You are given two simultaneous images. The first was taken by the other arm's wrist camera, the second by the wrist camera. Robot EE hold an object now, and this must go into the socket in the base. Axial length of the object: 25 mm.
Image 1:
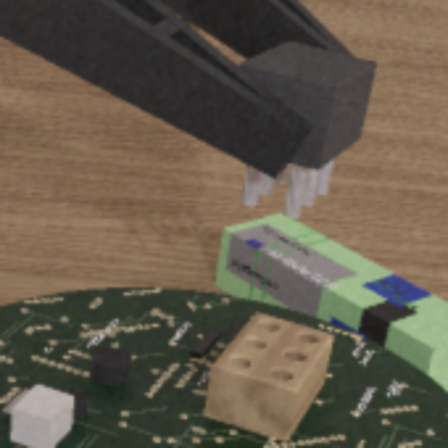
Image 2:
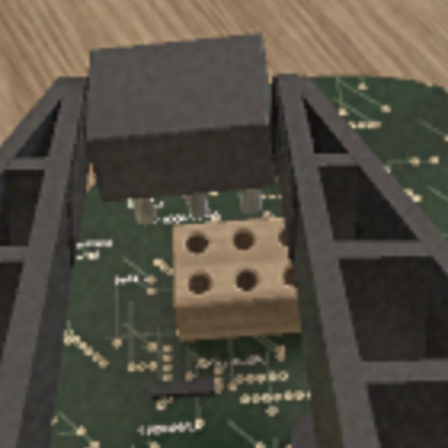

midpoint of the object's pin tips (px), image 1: (284, 197)
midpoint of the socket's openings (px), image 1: (275, 348)
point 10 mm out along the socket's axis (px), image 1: (283, 301)
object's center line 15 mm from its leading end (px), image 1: (300, 116)
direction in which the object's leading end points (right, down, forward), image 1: [-0.15, 0.87, 0.47]
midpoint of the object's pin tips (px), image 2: (198, 189)
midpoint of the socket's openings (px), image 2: (244, 258)
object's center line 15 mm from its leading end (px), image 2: (184, 127)
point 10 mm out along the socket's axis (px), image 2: (242, 224)
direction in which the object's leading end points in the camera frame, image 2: [0.13, 0.70, 0.70]
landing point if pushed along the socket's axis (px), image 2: (208, 286)
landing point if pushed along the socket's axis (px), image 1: (261, 327)
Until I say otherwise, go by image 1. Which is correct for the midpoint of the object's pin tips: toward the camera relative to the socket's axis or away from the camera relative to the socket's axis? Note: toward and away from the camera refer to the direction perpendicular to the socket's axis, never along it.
away
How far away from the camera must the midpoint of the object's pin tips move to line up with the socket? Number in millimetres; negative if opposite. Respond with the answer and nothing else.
-7
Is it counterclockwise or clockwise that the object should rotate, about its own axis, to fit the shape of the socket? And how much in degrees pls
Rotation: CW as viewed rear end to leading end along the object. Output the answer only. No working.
2° counterclockwise
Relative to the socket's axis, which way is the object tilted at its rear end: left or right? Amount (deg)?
1° right
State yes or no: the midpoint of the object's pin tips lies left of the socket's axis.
yes
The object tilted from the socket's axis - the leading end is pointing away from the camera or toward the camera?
toward
